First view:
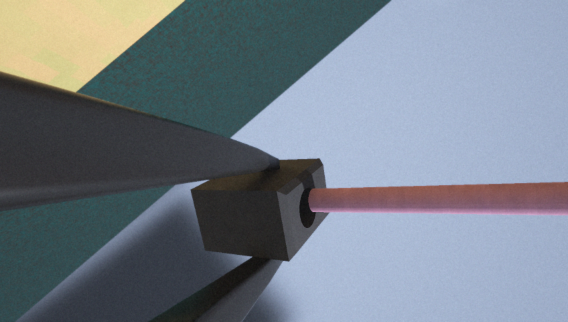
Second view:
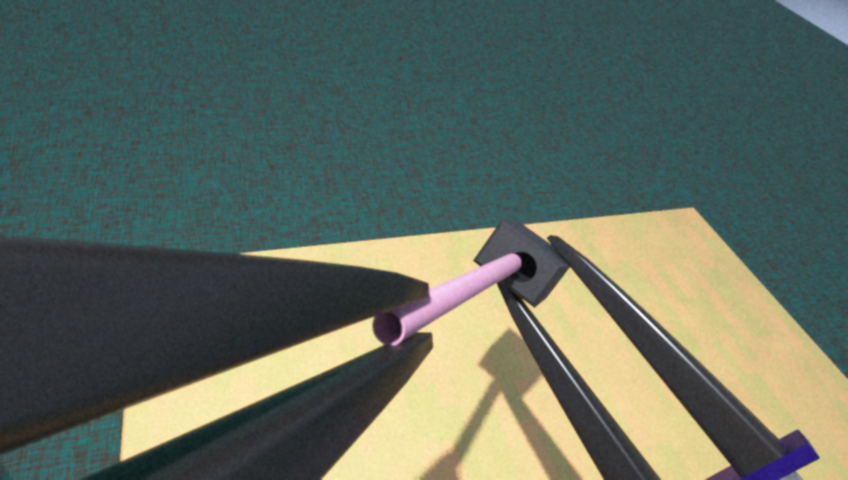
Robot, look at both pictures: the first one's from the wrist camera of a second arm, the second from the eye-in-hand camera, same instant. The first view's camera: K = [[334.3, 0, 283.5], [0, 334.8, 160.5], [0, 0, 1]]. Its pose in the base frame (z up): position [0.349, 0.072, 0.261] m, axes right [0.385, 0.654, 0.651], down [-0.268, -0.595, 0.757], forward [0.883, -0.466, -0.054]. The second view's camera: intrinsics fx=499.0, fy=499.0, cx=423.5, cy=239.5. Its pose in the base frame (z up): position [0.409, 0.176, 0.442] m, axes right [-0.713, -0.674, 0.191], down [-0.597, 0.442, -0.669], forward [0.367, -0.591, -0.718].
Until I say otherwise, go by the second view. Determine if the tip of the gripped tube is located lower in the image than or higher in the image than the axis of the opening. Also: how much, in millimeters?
Higher, 2 mm

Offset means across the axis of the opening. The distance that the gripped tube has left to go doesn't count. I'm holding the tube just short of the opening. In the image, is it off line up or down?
up

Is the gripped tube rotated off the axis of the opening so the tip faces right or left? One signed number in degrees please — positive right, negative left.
0

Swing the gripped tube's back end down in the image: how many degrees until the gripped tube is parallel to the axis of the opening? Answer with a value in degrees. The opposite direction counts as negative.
-3

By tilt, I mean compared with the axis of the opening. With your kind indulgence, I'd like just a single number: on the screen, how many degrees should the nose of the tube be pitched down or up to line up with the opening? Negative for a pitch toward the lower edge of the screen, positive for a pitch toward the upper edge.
-3°

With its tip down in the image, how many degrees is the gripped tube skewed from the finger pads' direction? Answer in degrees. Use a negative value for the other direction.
-3
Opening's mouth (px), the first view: (308, 207)
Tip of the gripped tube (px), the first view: (313, 200)
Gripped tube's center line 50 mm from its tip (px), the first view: (465, 199)
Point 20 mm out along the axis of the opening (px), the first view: (362, 209)
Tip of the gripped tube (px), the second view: (512, 262)
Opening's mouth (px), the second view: (521, 267)
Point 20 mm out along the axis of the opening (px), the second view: (512, 270)
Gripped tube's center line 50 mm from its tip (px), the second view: (482, 278)
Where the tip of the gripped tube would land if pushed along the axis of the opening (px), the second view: (512, 262)
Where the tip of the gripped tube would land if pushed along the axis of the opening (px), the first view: (312, 200)

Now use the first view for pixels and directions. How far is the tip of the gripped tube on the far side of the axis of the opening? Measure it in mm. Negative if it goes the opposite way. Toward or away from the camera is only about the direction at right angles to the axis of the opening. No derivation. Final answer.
4

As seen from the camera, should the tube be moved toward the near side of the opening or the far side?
near
